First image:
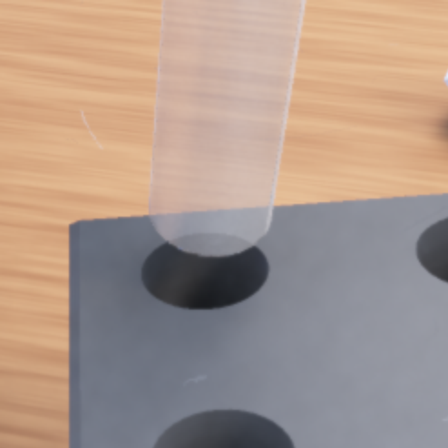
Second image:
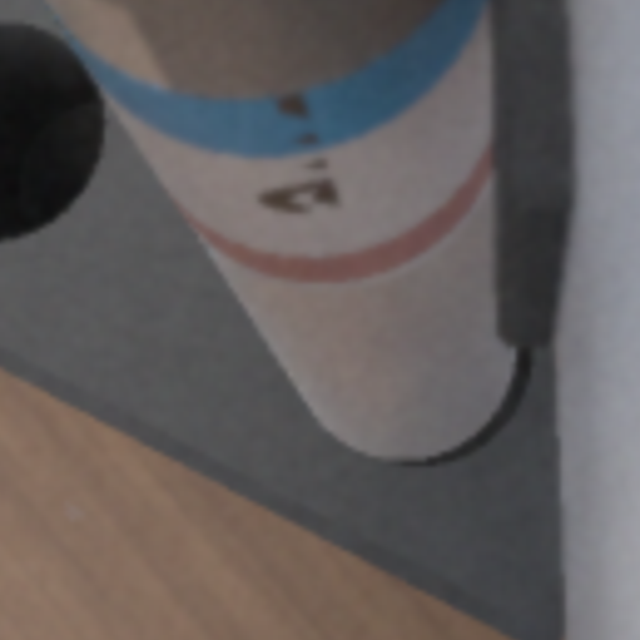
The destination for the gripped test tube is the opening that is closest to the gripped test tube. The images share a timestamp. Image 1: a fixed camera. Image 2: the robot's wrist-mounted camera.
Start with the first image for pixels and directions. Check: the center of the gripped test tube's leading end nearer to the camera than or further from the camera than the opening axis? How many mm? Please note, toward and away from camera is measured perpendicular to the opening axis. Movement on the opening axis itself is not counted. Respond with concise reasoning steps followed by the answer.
Tip at (209, 218), opening at (204, 270)
Gap along the axis ≈ 7.8 mm
Pushed straight in, it lands at (211, 268)
Its miss has a component of 1.9 px further from the camera
Scale that way ≈ 4.4 px/mm
Offset = 1.9 / 4.4 = 0.4 mm
So: 0.4 mm further
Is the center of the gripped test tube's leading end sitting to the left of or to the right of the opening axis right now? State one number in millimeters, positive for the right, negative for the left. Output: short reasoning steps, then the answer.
Tip at (209, 218), opening at (204, 270)
Gap along the axis ≈ 7.8 mm
Pushed straight in, it lands at (211, 268)
Its miss has a component of 6.7 px to the right
Scale that way ≈ 7.37 px/mm
Offset = 6.7 / 7.37 = 0.9 mm
So: 0.9
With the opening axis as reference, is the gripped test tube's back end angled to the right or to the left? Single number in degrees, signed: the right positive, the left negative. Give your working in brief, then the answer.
Tip at (209, 218)
20 mm back along its center line: (223, 87)
If it were straight, that would be at (202, 74)
The difference has a component of 21.0 px to the right
At about 8.26 px/mm, that's 21.0 / 8.26 = 2.5 mm
Its back end leans asin(2.5 / 20) = 7° that way, so its tip points to the left
So: 7
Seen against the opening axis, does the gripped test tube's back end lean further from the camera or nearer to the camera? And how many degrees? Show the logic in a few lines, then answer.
If it were straight, the gripped test tube would be seen about 57° from end-on
It's seen about 49° from end-on
Its back end leans 57 - 49 = 8° nearer to the camera, so its tip points further from the camera
So: 8° nearer
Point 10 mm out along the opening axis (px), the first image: (201, 205)
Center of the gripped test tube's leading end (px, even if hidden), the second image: (405, 344)
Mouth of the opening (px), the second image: (420, 345)
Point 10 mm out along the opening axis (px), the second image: (419, 345)
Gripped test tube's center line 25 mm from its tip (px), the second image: (379, 263)
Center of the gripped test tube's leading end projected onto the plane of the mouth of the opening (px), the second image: (407, 345)
